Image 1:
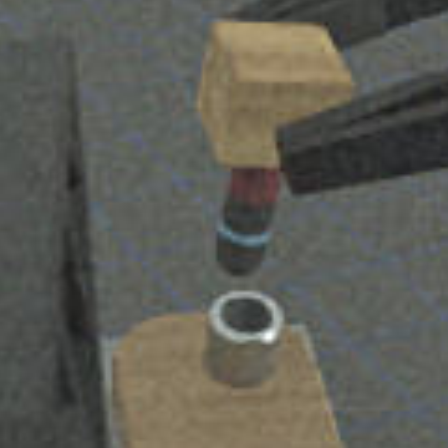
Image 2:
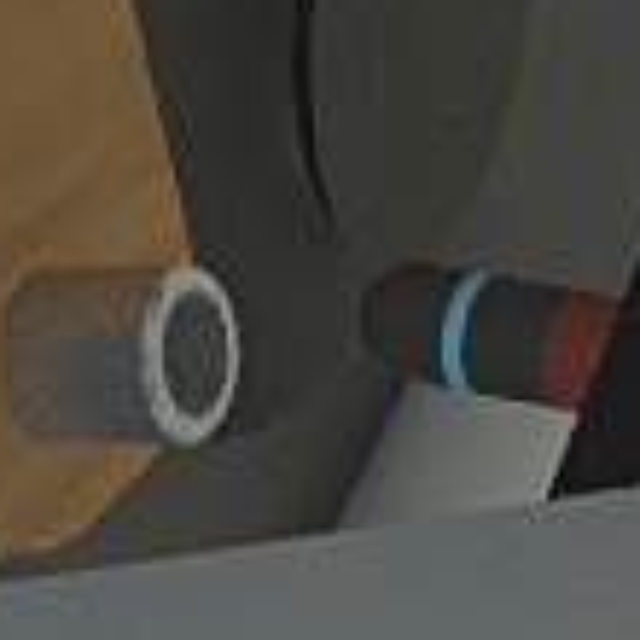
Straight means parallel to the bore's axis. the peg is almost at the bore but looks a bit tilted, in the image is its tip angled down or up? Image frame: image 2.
its tip is angled up.
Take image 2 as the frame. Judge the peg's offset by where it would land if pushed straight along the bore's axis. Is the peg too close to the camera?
No.
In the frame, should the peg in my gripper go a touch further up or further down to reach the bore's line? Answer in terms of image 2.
down
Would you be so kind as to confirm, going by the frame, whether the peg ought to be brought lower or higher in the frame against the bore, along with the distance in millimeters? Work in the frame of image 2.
Lower, 2.1 mm
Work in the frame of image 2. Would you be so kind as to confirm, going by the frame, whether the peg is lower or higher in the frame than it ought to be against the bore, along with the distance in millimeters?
Higher, 2.1 mm
